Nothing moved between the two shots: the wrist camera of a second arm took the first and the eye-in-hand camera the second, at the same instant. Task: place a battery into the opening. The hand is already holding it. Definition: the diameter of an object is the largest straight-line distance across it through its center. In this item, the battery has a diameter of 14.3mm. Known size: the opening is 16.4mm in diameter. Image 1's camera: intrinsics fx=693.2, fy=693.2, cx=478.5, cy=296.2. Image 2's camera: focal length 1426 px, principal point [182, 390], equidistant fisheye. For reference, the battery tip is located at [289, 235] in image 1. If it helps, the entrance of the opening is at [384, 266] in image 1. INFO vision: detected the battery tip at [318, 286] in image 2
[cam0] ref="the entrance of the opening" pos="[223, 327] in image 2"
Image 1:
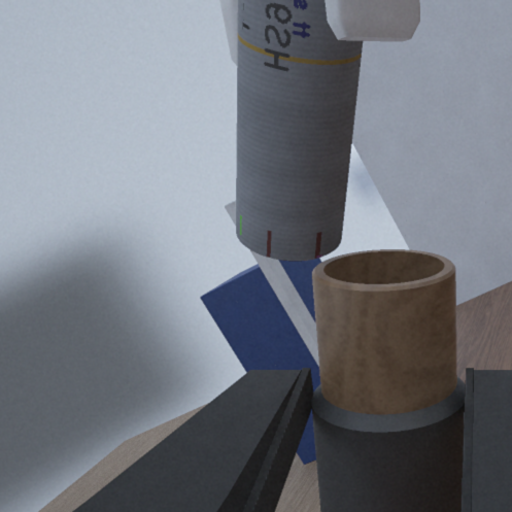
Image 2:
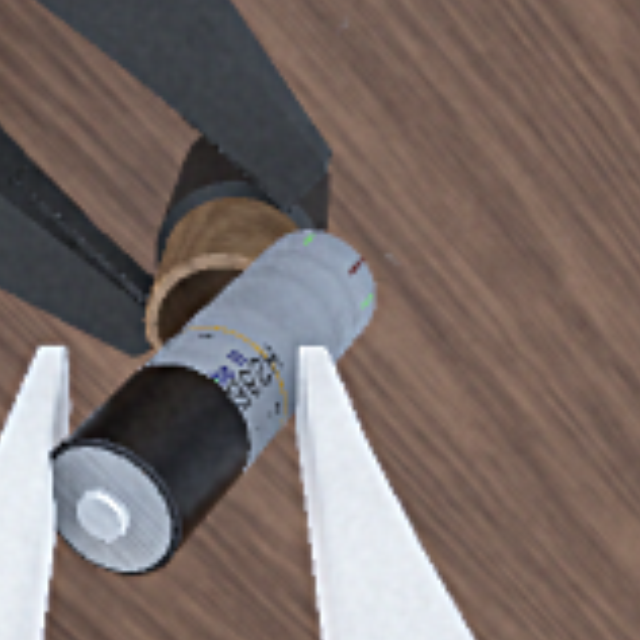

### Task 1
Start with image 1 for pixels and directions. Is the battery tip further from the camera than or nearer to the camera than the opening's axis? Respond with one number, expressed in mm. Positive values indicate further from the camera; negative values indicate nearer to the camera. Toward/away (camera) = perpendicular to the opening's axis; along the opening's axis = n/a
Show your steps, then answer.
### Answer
Image 1: tip at [289, 235], opening at [384, 266]
Image 2: tip at [318, 286], opening at [223, 327]
Let g be the gap along the axis, d the offset away from image 1's camera, and s the offset to the right in image 1
s ≈ -12.6 mm
In image 1 it looks 4.8 mm out along the axis: 0.96 g + 0.27 d + 0.02 s = 4.8
In image 2 it looks 9.6 mm across the axis (right is positive): 0.95 d - 0.3 s = 9.6
Solving: g = 3.5 mm, d = 6.1 mm
So: 6.1
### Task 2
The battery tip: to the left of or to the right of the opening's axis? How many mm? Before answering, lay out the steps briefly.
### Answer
Tip at [289, 235], opening at [384, 266]
Gap along the axis ≈ 3.5 mm
Pushed straight in, it lands at [291, 259]
Its miss has a component of 92.0 px to the left
Scale that way ≈ 7.33 px/mm
Offset = 92.0 / 7.33 = 12.6 mm
So: Left, 12.6 mm
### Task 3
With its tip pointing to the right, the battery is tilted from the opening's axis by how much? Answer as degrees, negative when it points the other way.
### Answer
-8
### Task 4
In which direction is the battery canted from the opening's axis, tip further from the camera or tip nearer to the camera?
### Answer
Further
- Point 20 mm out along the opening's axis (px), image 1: [377, 115]
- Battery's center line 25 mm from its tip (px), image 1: [300, 56]
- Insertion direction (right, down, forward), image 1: [0.00, 0.95, 0.32]
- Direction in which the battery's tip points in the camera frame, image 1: [-0.20, 0.81, 0.55]
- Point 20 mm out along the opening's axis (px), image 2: [204, 415]
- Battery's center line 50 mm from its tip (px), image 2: [106, 510]
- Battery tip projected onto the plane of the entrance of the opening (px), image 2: [319, 272]
